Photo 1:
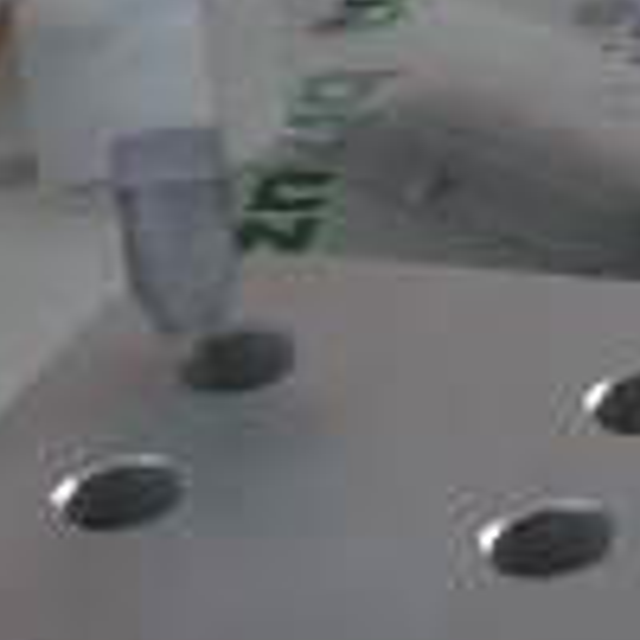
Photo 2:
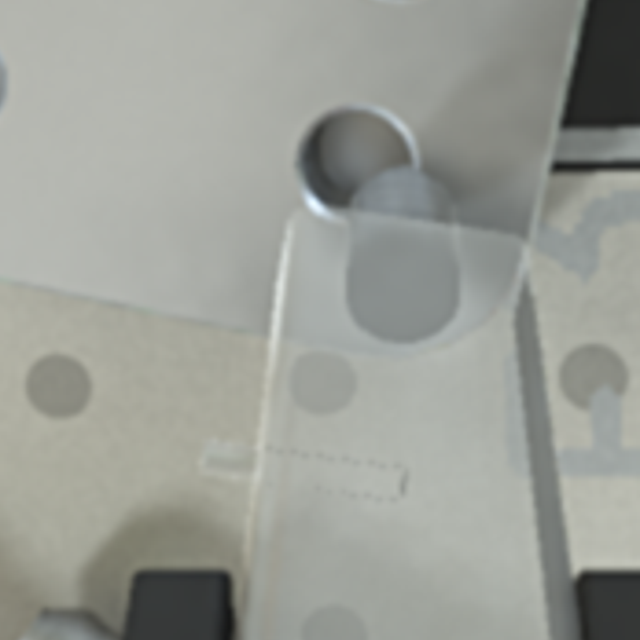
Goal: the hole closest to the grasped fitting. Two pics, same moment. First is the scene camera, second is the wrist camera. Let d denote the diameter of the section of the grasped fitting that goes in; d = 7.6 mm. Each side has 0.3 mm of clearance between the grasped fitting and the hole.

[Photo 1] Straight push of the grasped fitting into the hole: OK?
No. Swing the grasped fitting's back end 4° left and 23° to the near side, pivoting on its tip. Move the grasped fitting 3 mm right and 3 mm to the near side. Then guide it straight in.
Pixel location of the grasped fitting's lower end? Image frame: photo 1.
(191, 330)
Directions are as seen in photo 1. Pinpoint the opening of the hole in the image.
(237, 358)
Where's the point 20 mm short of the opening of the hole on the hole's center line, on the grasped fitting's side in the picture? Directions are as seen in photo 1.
(181, 99)
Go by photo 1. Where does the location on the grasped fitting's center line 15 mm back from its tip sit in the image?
(160, 110)
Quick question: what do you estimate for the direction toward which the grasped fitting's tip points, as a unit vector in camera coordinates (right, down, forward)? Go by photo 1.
[0.13, 0.99, 0.09]
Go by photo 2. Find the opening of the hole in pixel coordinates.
(356, 165)
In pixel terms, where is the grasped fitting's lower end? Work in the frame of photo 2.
(402, 191)
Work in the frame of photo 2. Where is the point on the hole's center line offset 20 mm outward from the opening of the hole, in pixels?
(322, 207)
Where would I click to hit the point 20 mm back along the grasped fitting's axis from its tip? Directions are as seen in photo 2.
(403, 354)
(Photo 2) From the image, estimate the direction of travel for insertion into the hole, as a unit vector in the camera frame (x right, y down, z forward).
[0.10, -0.19, 0.98]
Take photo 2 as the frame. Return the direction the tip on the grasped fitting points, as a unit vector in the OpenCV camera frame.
[0.01, -0.56, 0.83]
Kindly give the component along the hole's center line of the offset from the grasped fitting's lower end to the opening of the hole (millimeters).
1 mm
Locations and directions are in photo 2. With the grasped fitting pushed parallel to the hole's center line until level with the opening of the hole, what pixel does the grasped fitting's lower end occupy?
(404, 189)
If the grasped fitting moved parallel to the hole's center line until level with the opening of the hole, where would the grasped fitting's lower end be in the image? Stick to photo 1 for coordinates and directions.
(195, 346)
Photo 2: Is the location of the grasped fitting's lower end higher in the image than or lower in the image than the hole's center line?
lower
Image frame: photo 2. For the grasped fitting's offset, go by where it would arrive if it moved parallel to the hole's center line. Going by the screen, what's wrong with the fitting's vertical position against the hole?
It's low
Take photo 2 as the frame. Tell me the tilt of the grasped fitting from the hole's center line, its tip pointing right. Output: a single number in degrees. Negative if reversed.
-5
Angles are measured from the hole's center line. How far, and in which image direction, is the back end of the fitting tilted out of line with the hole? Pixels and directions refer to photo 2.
5° to the right
